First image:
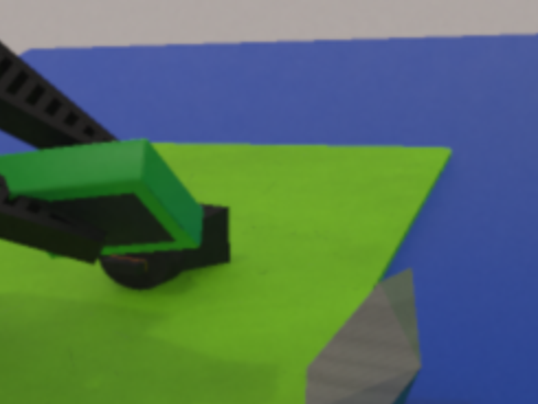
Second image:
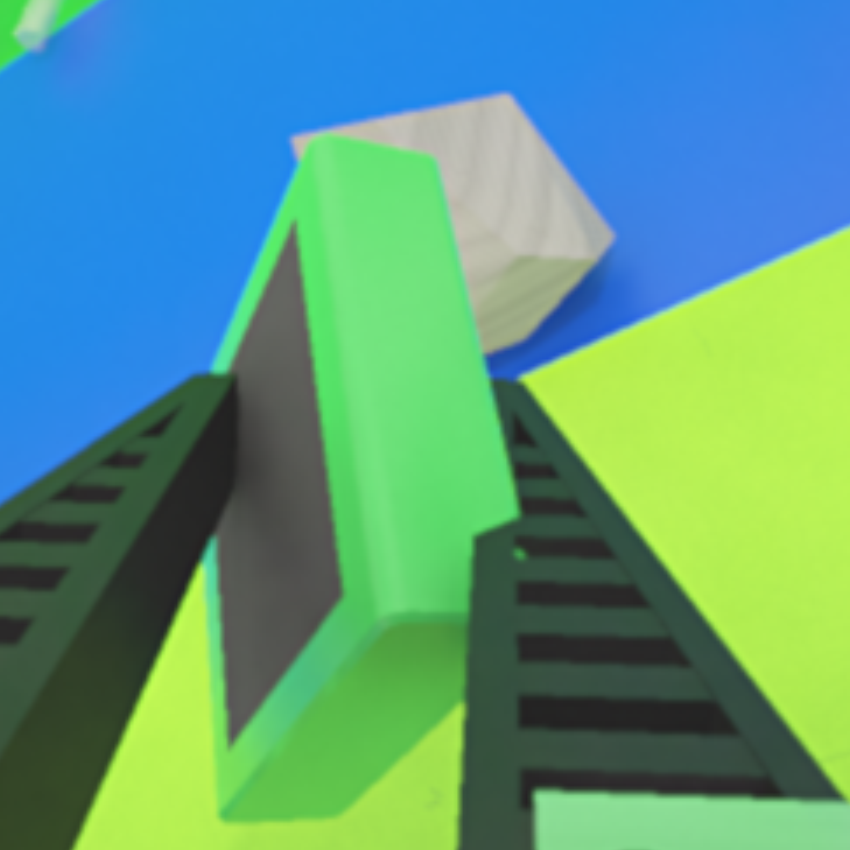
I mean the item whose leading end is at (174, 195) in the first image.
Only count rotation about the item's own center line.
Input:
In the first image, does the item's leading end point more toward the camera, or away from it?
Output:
toward
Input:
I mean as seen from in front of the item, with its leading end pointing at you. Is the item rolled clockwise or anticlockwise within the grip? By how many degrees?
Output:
anticlockwise, 25°
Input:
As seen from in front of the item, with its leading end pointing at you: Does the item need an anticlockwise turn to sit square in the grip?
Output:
no
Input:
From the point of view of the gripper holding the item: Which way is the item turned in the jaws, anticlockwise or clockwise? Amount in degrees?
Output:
clockwise, 25°
